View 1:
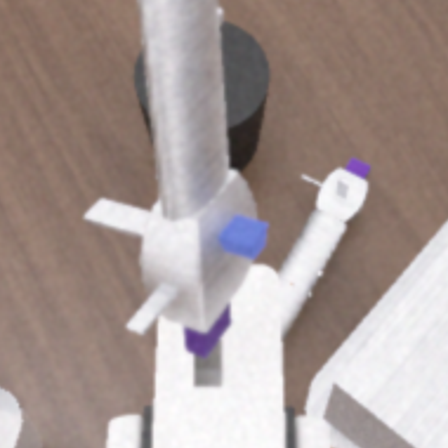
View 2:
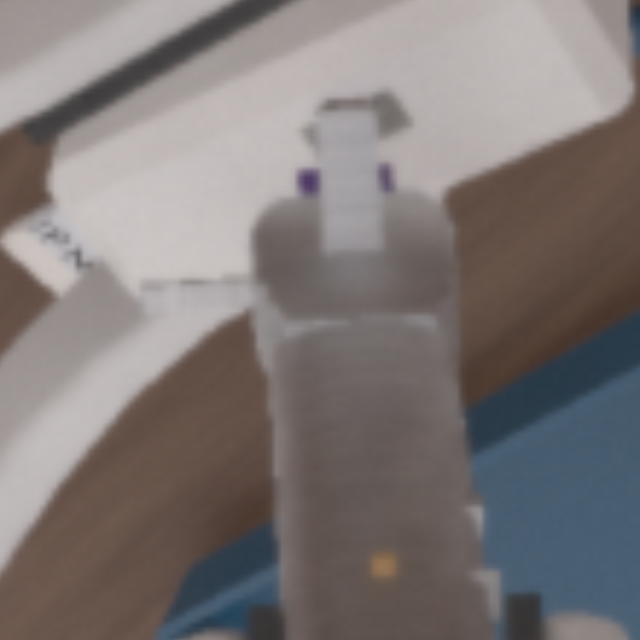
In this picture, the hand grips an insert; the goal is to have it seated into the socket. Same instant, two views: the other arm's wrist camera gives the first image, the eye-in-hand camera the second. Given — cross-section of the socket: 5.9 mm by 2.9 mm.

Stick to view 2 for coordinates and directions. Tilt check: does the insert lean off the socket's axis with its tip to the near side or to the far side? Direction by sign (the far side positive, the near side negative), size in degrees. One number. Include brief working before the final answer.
If it were straight, the insert would be seen about 37° from end-on
It's seen about 30° from end-on
Its back end leans 37 - 30 = 7° to the near side, so its tip points to the far side
=> 7
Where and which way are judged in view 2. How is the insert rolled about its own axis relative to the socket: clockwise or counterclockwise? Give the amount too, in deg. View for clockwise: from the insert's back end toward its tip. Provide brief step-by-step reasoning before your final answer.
Across its tip, its midline runs from (298, 186) to (392, 179)
Matched to the socket, that would run from (304, 204) to (385, 161)
So it's rolled about 28° clockwise
=> clockwise, 28°
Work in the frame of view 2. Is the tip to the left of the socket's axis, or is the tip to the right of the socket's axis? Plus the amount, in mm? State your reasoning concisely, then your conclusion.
Tip at (345, 182), socket at (356, 127)
Gap along the axis ≈ 4.6 mm
Pushed straight in, it lands at (348, 133)
Its miss has a component of 7.7 px left
Scale that way ≈ 17.88 px/mm
Offset = 7.7 / 17.88 = 0.4 mm
=> left, 0.4 mm
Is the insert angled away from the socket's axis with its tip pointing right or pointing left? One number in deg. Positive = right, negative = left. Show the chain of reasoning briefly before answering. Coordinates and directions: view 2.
Tip at (345, 182)
30 mm back along its center line: (376, 507)
If it were straight, that would be at (317, 568)
The difference has a component of 53.8 px right
At about 21.55 px/mm, that's 53.8 / 21.55 = 2.5 mm
Its back end leans asin(2.5 / 30) = 5° that way, so its tip points left
=> -5
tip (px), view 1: (208, 338)
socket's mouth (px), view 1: (207, 363)
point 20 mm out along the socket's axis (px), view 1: (206, 217)
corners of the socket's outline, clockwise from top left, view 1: (193, 339), (222, 339), (222, 388), (191, 388)
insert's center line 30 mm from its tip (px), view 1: (183, 54)
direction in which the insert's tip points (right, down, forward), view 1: [0.07, 0.67, 0.74]
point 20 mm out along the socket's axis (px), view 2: (341, 358)
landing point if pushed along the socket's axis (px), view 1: (209, 368)
